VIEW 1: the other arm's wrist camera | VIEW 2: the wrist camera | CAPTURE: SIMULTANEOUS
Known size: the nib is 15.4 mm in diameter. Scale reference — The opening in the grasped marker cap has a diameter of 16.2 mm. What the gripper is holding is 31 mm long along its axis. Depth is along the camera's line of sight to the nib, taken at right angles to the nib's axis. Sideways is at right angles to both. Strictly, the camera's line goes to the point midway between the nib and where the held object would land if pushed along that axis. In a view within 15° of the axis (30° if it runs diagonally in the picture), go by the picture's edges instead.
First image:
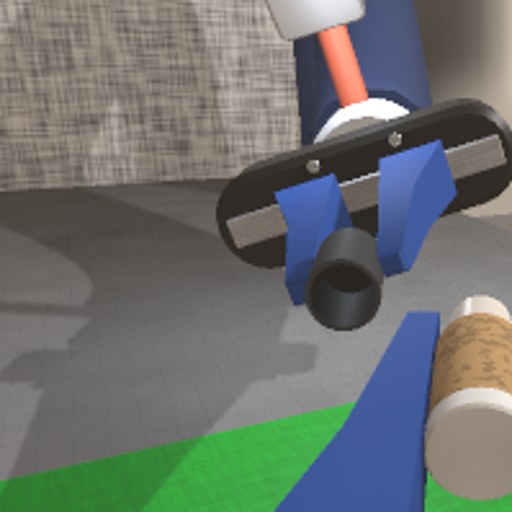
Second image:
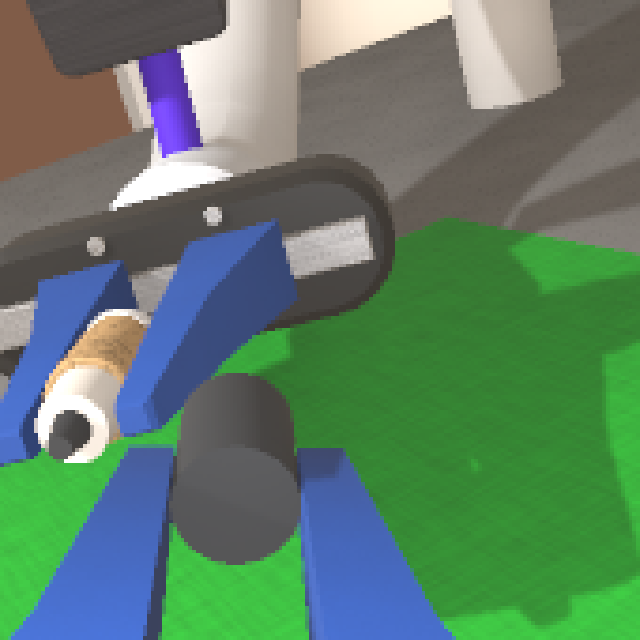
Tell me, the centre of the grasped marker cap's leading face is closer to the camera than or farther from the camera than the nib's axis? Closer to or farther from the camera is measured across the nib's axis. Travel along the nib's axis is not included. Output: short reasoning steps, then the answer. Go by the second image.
The second image: leading end at (236, 424), nib at (59, 448)
The first image: leading end at (342, 296), nib at (480, 307)
Let g be the gap along the axis, d the offset away from the second image's camera, and s the offset to the right in the second image
s ≈ 25.5 mm
In the second image it looks -19.7 mm out along the axis: 0.44 g + 0.89 d - 0.12 s = -19.7
In the first image it looks 2.7 mm out along the axis: 0.39 g - 0.68 d - 0.62 s = 2.7
Solving: g = 8.0 mm, d = -22.6 mm
=> Closer
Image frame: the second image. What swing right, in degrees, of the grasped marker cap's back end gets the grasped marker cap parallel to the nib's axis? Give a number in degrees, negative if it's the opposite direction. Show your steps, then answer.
Leading end at (236, 424)
30 mm back along its center line: (236, 504)
If it were straight, that would be at (214, 497)
The difference has a component of 22.1 px right
At about 6.93 px/mm, that's 22.1 / 6.93 = 3.2 mm
Its back end leans asin(3.2 / 30) = 6° that way, so its leading end points left
=> -6
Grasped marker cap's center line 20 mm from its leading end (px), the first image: (348, 272)
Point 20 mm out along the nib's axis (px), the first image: (480, 276)
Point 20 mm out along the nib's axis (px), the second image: (28, 493)
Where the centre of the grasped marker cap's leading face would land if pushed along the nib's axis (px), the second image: (241, 409)
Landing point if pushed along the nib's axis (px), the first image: (337, 308)
